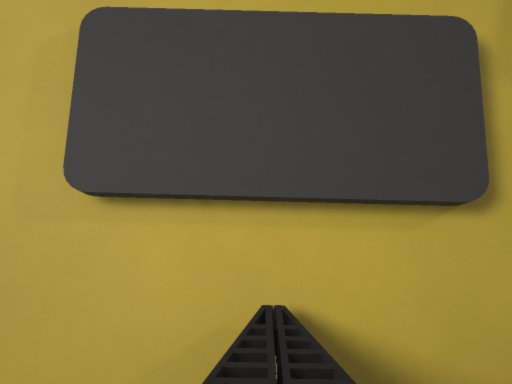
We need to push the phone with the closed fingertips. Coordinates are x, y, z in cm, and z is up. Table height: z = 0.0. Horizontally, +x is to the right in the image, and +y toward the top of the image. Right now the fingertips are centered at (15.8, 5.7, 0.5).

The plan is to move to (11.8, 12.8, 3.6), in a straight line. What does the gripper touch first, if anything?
Nothing
